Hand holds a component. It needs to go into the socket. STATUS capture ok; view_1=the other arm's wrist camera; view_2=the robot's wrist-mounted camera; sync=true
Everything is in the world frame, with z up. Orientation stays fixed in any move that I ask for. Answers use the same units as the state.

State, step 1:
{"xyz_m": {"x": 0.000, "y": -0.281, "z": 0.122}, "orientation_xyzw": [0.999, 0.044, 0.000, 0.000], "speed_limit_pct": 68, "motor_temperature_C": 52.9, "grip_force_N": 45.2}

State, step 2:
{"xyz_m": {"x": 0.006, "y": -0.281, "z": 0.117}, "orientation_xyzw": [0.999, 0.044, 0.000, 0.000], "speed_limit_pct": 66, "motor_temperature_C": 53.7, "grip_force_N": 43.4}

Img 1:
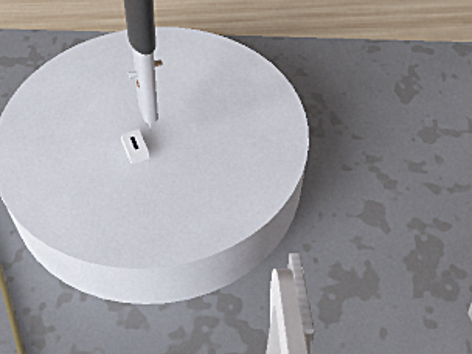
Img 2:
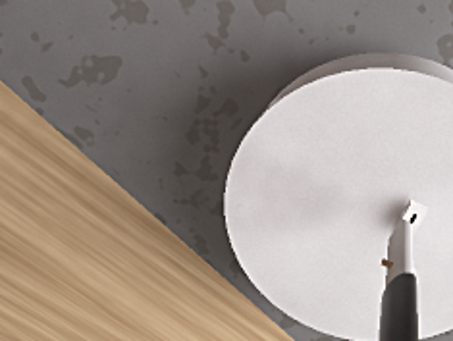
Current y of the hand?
-0.281
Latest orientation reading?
[0.999, 0.044, 0.000, 0.000]
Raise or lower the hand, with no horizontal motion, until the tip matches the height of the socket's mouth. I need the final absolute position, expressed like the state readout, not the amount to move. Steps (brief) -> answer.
Now at {"x": 0.006, "y": -0.281, "z": 0.117}
Move by {"x": 0.000, "y": 0.000, "z": -0.010}
x: 0.006 + 0.000 = 0.006
y: -0.281 + 0.000 = -0.281
z: 0.117 - 0.010 = 0.107
Final answer: {"x": 0.006, "y": -0.281, "z": 0.107}
